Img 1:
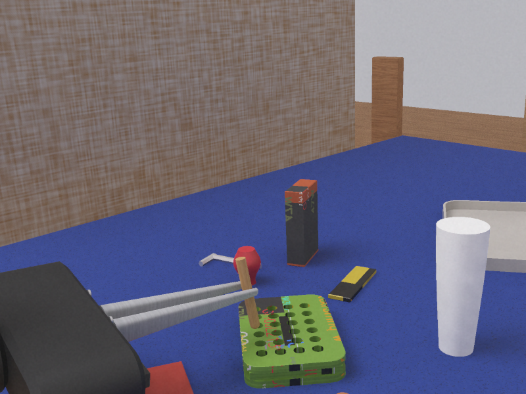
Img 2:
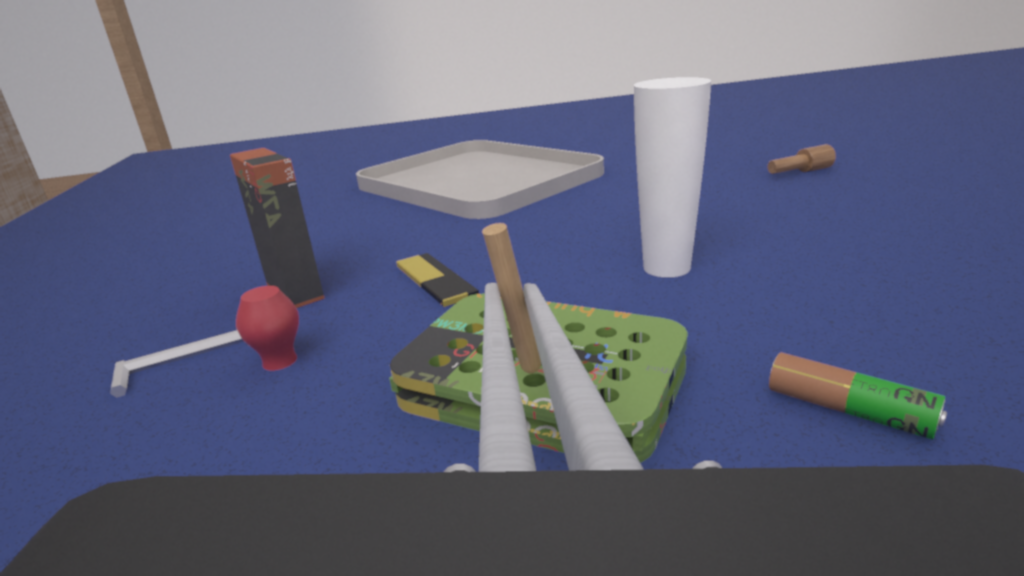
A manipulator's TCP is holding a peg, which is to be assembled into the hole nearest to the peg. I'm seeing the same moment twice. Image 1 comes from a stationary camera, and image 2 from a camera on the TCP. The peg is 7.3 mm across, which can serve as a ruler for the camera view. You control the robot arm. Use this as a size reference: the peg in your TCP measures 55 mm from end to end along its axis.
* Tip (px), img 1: [255, 328]
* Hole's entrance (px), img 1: [259, 334]
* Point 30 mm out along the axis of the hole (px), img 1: [257, 297]
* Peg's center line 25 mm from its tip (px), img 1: [248, 296]
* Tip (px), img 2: [532, 370]
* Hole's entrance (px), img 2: [534, 380]
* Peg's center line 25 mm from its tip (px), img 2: [516, 310]
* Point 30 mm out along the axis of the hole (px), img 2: [528, 303]
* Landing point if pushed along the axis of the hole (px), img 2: [533, 383]
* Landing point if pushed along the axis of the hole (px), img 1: [256, 334]
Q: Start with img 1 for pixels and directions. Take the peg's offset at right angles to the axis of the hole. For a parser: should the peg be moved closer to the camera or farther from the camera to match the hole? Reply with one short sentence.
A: It should be moved farther from the camera.
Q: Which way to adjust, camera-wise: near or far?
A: Far.
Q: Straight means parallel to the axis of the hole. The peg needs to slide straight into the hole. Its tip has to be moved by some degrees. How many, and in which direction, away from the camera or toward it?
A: 4 degrees, away from the camera.
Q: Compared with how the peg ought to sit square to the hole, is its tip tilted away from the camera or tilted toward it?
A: Toward it
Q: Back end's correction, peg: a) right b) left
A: a
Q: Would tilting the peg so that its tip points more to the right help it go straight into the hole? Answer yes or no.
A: no
